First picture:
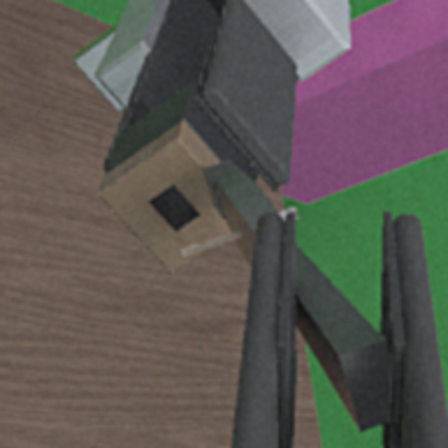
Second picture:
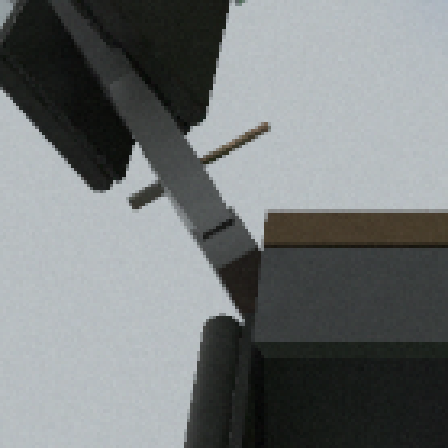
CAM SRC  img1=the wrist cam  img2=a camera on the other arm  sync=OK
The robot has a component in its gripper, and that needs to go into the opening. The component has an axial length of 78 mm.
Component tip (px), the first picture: (221,181)
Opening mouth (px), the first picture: (174,208)
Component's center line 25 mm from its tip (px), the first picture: (255,227)
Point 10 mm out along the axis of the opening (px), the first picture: (166,239)
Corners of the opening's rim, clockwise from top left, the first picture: (147,201), (173,183), (201,215), (175,232)
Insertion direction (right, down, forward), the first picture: [0.00, -0.38, 0.92]
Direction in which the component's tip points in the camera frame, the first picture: [-0.26, -0.17, 0.95]
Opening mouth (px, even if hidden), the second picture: (362,303)
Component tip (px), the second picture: (250,283)
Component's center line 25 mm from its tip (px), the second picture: (181,176)
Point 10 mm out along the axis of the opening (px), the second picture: (361,252)
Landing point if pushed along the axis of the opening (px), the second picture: (248,299)
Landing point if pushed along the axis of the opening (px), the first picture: (222,172)
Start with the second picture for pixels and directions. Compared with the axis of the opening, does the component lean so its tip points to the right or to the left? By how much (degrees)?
Right, 19.5 degrees
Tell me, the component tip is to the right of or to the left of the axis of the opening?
Left
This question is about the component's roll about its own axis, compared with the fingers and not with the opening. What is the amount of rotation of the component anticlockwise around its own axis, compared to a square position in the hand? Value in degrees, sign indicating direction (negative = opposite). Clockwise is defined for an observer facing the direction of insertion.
15.0
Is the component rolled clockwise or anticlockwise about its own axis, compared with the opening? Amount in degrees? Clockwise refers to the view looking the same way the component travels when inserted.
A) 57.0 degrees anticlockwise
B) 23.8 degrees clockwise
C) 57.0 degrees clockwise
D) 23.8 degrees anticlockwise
B
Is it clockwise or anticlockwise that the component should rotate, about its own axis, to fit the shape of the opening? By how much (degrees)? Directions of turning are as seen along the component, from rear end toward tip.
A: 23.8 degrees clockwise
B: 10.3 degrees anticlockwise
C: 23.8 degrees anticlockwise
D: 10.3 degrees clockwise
C
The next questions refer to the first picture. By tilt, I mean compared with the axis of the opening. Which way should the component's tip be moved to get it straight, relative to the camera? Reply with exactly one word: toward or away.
toward
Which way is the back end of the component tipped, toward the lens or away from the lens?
Toward the lens
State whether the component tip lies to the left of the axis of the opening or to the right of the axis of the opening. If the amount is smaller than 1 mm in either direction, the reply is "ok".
Right
